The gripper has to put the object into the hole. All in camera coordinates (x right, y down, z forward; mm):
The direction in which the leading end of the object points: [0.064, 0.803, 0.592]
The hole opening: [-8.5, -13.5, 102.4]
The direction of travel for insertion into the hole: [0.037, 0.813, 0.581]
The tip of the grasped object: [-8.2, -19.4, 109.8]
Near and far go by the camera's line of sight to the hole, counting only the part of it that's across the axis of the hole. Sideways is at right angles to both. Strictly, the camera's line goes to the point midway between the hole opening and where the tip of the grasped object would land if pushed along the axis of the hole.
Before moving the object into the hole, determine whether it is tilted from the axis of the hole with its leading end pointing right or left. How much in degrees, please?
2 deg right
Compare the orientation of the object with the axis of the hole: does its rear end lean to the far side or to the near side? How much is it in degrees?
1 deg to the near side
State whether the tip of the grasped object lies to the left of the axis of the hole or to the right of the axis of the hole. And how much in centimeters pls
0.1 cm right
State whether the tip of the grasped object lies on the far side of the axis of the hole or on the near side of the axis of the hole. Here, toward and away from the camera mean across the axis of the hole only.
Far side
